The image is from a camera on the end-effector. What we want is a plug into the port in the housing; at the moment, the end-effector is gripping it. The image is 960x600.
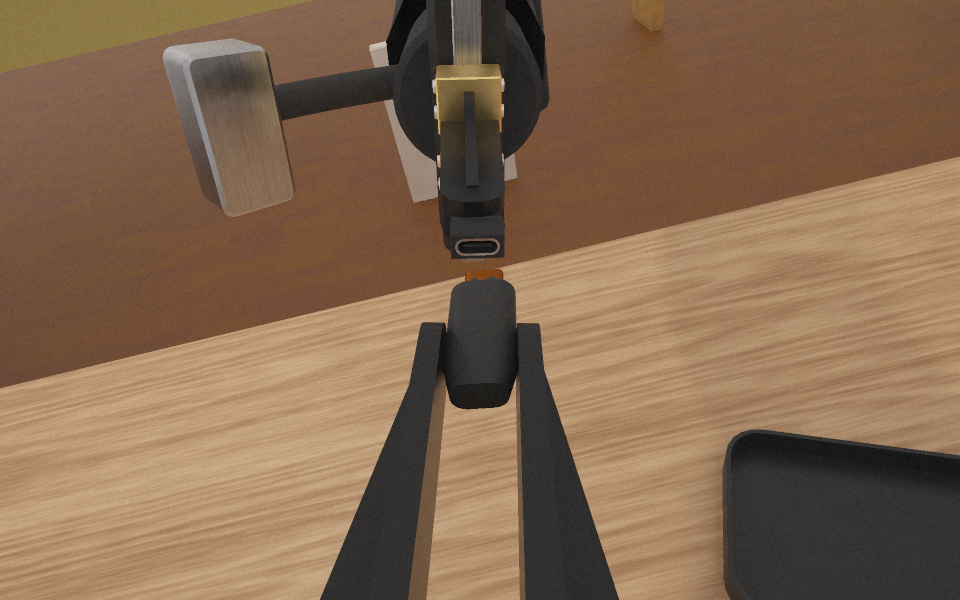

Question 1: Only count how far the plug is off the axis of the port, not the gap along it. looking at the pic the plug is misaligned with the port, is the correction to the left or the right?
to the left

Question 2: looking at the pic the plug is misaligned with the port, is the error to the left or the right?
to the right

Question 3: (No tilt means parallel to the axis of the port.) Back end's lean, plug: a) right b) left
b

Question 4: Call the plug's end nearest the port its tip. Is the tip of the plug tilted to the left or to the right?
The tip is tilted to the right.

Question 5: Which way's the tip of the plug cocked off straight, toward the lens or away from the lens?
Toward

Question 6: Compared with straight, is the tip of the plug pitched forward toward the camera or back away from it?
The tip is pitched forward toward the camera.

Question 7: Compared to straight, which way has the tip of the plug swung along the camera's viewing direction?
Toward the camera

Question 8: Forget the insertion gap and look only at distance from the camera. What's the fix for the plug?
Move it toward the camera.

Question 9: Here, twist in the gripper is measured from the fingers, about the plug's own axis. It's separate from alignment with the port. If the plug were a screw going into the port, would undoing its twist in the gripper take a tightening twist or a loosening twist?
It would take a tightening twist of 7 degrees.

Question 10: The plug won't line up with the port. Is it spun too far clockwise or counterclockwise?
It's spun 7° too far counterclockwise.

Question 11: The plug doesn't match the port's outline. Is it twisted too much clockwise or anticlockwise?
anticlockwise

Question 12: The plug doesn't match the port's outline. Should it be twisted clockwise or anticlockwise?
clockwise
